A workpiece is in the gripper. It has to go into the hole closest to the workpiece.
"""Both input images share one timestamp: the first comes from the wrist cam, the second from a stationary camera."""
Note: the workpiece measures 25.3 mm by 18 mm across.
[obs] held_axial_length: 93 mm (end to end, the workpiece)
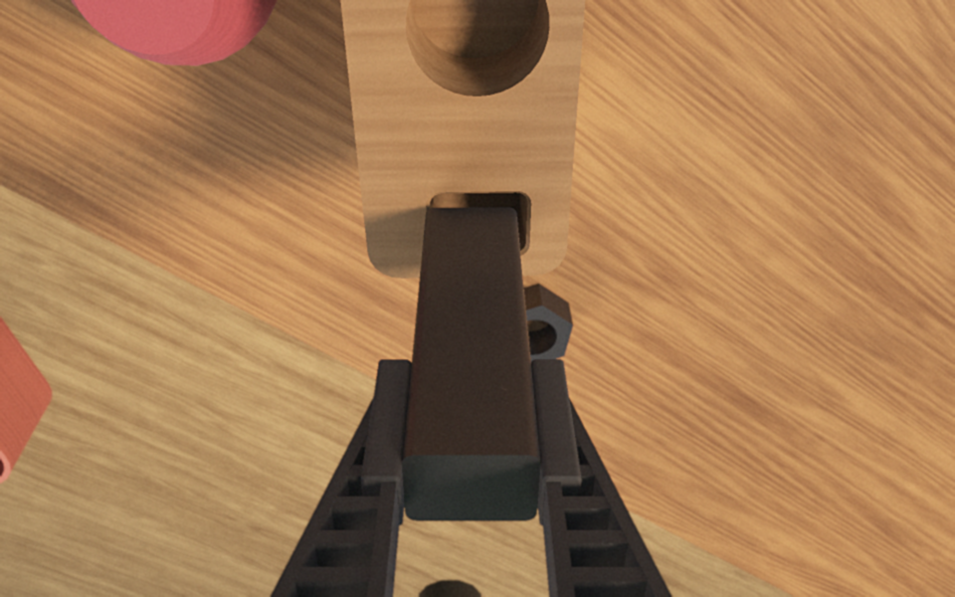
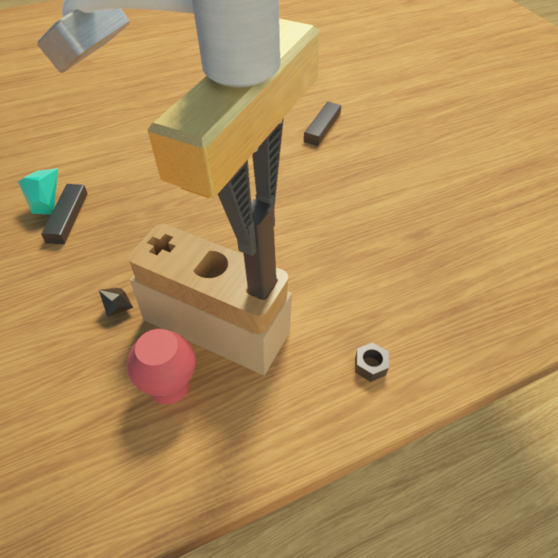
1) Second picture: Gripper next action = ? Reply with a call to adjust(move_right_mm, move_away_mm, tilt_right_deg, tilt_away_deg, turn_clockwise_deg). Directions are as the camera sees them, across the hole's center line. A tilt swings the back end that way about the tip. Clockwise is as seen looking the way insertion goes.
adjust(-0.5, 2.8, 2, 0, -1)
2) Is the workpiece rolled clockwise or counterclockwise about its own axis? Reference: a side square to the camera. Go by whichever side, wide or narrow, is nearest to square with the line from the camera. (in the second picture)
Clockwise
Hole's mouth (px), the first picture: x=478, y=225
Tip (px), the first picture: x=471, y=235
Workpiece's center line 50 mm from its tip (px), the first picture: x=471, y=346
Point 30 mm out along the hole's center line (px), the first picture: x=482, y=288
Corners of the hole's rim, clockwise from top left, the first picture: x=429, y=195, x=528, y=193, x=526, y=254, x=431, y=256
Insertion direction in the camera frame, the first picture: [-0.02, -0.60, 0.80]
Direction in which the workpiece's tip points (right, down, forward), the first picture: [0.00, -0.57, 0.82]
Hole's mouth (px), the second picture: x=262, y=285
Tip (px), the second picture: x=262, y=286
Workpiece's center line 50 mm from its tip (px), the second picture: x=259, y=249
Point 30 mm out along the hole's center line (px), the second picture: x=261, y=264
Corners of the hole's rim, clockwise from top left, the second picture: x=259, y=271, x=278, y=279, x=264, y=300, x=245, y=291
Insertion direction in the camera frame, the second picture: [-0.01, 0.63, 0.77]
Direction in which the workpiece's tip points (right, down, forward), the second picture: [0.03, 0.63, 0.78]
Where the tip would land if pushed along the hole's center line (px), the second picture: x=262, y=287
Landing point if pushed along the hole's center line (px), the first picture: x=470, y=231
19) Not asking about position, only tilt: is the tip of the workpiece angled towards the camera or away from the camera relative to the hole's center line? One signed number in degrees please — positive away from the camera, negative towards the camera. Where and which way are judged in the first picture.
2.2
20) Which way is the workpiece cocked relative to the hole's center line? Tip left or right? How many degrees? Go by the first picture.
Right, 1.2°
